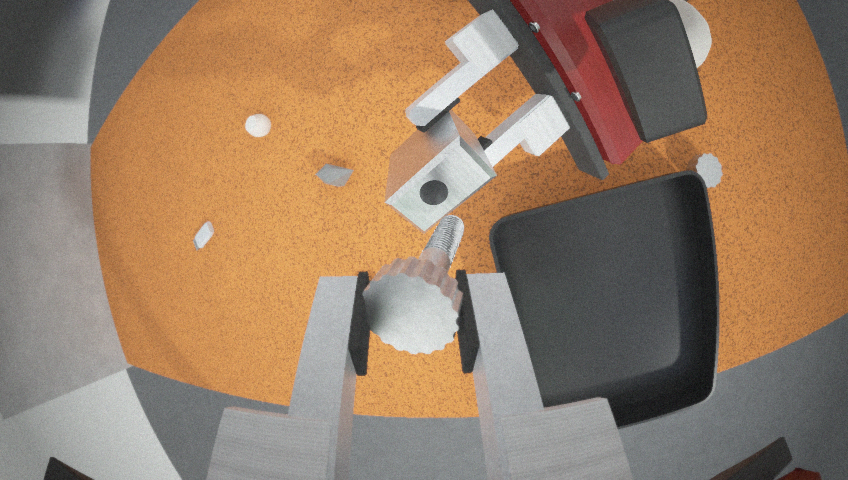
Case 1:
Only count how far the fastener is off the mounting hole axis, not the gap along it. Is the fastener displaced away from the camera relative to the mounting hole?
Yes
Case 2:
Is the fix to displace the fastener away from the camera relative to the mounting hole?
No
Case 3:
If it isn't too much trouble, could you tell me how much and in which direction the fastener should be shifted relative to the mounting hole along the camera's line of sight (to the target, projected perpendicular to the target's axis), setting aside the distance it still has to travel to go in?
6 mm toward the camera
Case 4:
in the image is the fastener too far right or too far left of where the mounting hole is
too far right
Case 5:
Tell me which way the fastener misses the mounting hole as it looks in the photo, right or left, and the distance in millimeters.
Right, 4 millimeters
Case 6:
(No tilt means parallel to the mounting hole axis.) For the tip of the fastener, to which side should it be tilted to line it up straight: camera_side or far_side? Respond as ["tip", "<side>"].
["tip", "camera_side"]
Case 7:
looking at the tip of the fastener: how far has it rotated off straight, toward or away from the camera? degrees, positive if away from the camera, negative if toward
+15.4°
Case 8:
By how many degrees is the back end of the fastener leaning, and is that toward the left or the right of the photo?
14.8°, toward the left.
